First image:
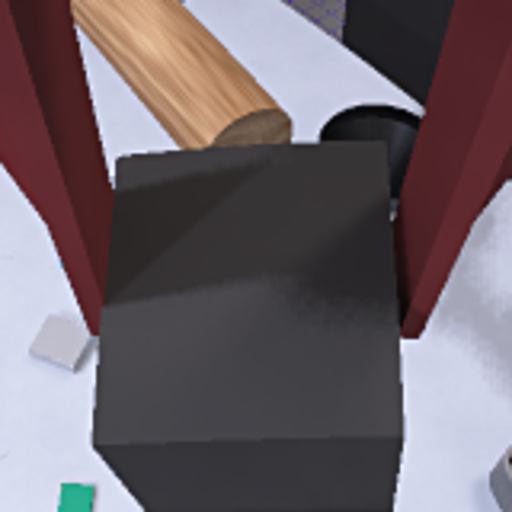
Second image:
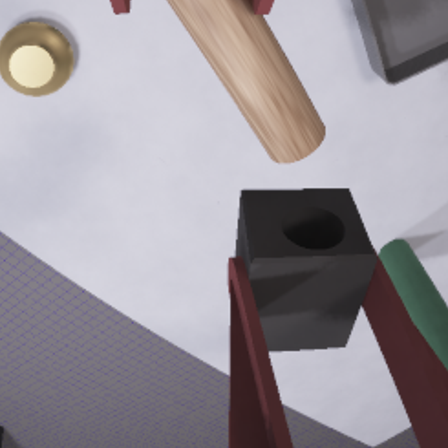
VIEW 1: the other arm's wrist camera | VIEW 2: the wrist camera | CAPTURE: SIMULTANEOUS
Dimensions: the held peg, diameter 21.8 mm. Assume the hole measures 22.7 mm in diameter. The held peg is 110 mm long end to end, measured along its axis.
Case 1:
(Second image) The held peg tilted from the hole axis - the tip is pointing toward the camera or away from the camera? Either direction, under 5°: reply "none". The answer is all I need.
Away
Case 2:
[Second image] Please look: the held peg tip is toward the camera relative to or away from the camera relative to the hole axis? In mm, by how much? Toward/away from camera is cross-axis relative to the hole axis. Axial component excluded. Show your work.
The second image: tip at [296, 140], hole at [313, 227]
The first image: tip at [248, 149], hole at [270, 194]
Let g be the gap along the axis, d the offset away from the second image's camera, and s the offset to the right in the second image
s ≈ -10.6 mm
In the second image it looks 27.9 mm out along the axis: 0.76 g + 0.65 d + 0.03 s = 27.9
In the first image it looks 9.5 mm out along the axis: 0.81 g - 0.55 d + 0.22 s = 9.5
Solving: g = 24.6 mm, d = 14.7 mm
Answer: Away, 14.7 mm
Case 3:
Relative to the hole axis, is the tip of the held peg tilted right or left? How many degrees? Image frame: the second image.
Right, 30°
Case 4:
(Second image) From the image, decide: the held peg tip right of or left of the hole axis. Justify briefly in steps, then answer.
Tip at [296, 140], hole at [313, 227]
Gap along the axis ≈ 24.6 mm
Pushed straight in, it lands at [288, 197]
Its miss has a component of 29.6 px left
Scale that way ≈ 2.78 px/mm
Offset = 29.6 / 2.78 = 10.6 mm
Answer: Left
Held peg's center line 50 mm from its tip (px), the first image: [135, 22]
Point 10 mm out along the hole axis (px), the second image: [317, 204]
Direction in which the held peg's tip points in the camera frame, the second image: [0.53, 0.71, 0.46]
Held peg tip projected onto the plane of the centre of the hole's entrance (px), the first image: [246, 247]
